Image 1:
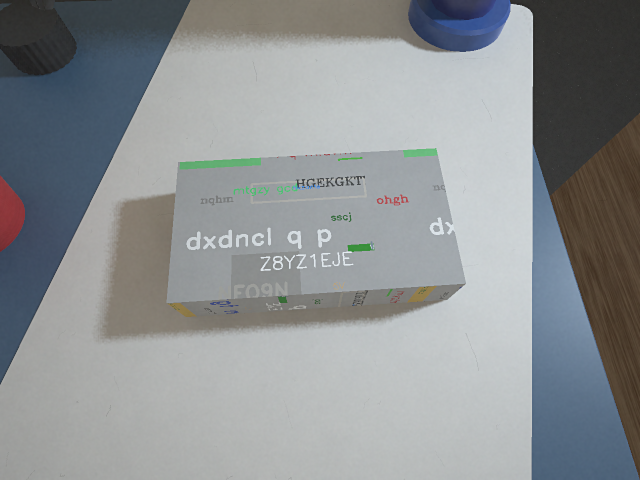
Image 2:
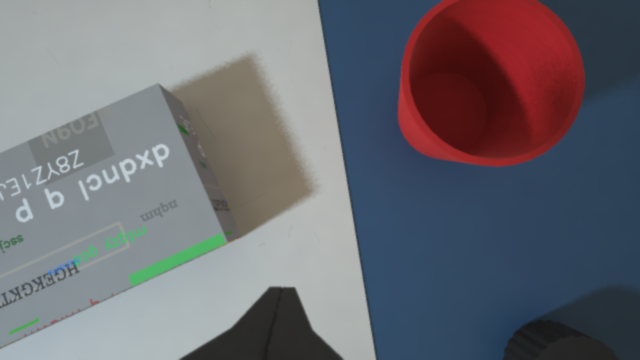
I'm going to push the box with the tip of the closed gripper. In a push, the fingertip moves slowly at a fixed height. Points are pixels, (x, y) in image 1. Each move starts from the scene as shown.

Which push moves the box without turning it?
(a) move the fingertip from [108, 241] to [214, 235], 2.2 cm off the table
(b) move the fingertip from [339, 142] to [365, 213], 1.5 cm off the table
(a)
